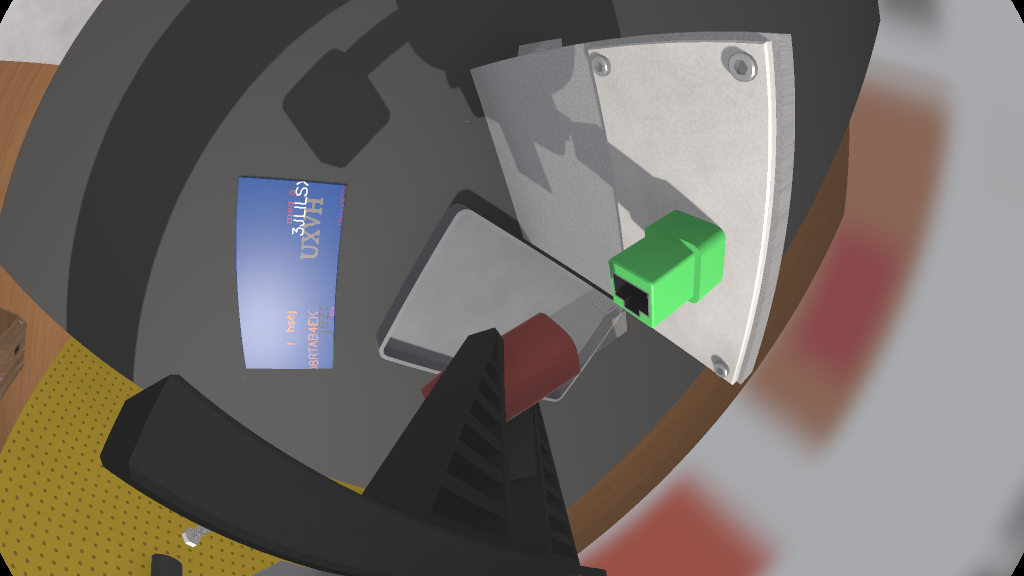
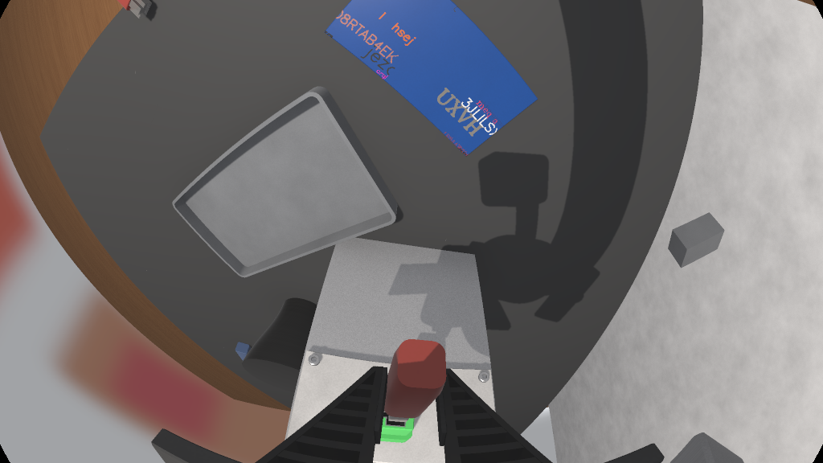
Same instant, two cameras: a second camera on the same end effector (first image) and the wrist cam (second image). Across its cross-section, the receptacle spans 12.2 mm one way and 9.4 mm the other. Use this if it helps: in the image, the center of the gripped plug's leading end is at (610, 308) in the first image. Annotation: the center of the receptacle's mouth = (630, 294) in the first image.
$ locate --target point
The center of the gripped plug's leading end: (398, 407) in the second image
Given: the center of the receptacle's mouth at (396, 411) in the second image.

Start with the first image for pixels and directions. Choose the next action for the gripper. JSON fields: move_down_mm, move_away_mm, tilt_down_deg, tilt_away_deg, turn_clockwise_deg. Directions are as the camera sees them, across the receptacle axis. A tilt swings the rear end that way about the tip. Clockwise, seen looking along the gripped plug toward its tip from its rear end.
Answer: {"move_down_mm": -0.1, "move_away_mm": -0.1, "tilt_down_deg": 0, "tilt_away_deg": 0, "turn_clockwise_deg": 0}
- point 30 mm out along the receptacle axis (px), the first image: (530, 361)
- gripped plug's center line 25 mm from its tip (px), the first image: (524, 365)
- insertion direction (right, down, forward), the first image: [0.84, -0.49, 0.25]
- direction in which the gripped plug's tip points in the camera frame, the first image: [0.84, -0.48, 0.25]
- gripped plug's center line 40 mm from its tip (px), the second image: (417, 372)
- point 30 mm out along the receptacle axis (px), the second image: (407, 390)
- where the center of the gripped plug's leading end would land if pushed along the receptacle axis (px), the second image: (395, 411)
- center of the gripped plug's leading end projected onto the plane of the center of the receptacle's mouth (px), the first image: (630, 294)
